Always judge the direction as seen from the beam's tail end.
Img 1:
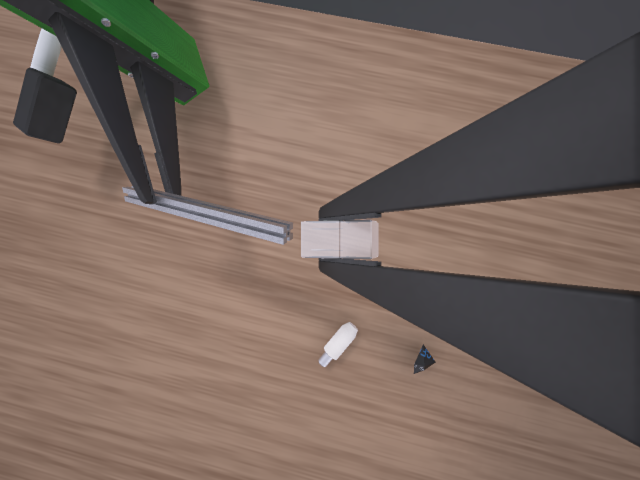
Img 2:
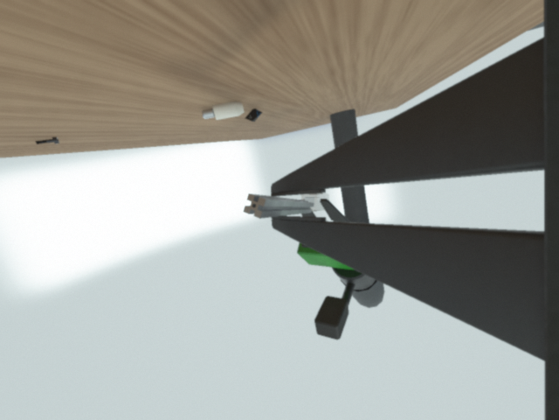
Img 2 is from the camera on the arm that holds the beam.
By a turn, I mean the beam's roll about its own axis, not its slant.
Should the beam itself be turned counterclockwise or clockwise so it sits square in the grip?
counterclockwise
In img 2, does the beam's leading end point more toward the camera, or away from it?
away
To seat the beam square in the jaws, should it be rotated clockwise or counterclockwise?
counterclockwise
